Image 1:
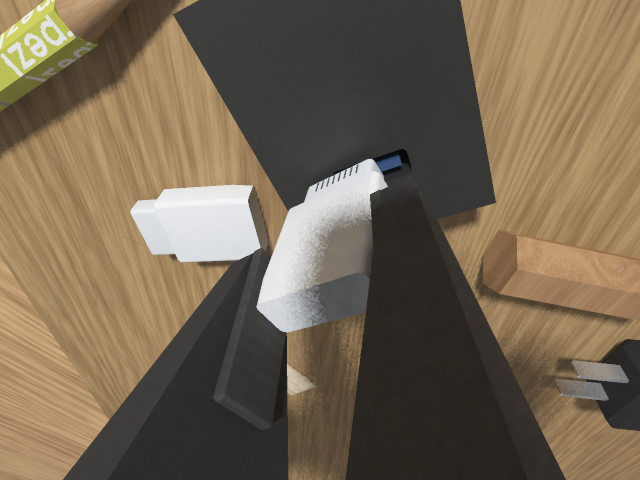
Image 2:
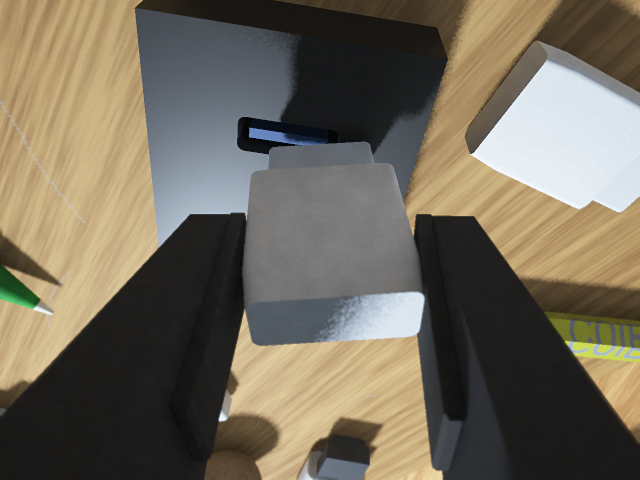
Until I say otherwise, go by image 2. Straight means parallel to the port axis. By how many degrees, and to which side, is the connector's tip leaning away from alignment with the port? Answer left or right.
7 degrees, left
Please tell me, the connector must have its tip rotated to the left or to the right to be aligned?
To the right.
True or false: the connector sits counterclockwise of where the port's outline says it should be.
True.
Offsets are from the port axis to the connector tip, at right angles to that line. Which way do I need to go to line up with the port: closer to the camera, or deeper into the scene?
Closer to the camera.
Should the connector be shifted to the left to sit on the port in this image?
Yes
